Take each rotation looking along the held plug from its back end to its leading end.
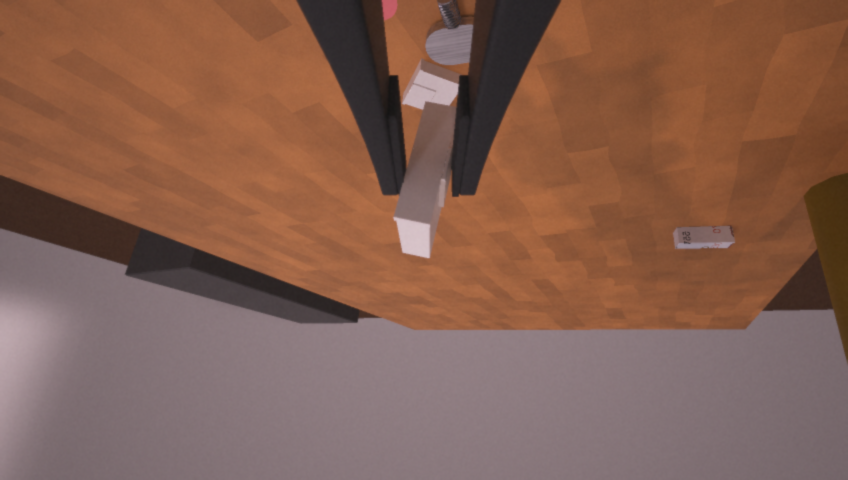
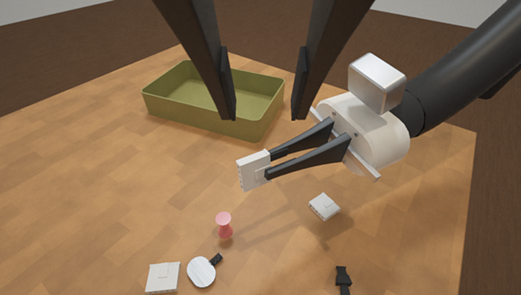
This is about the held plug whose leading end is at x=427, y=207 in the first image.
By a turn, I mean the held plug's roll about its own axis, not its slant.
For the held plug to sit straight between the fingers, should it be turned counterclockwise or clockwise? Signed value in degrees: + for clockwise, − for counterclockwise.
-13
